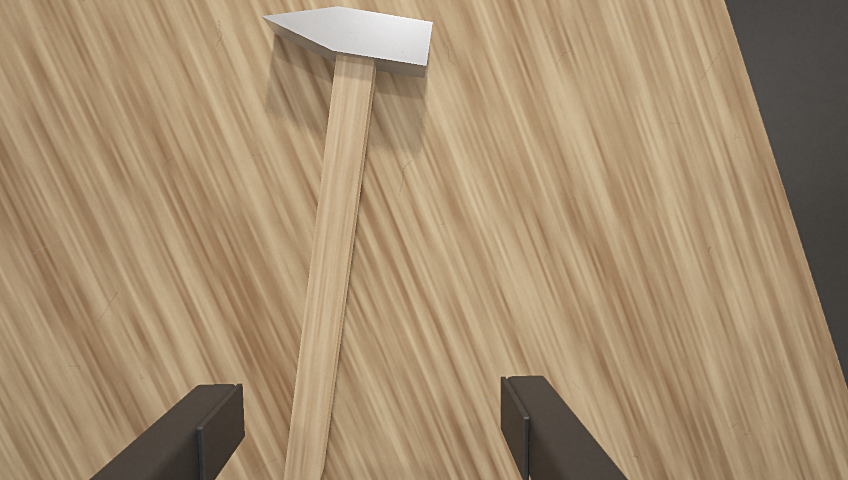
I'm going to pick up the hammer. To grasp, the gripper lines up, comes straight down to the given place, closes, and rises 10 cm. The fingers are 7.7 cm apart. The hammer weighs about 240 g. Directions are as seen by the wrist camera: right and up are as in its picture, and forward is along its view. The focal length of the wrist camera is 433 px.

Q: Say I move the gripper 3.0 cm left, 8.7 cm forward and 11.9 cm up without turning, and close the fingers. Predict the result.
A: It's held firmly, and lifts cleanly.
